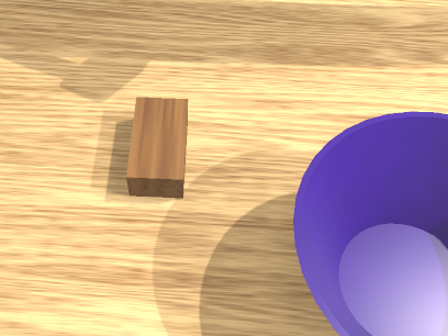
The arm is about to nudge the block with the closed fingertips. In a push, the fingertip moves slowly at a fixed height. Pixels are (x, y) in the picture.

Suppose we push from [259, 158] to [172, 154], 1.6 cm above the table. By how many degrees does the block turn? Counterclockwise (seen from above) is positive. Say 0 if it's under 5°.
-24
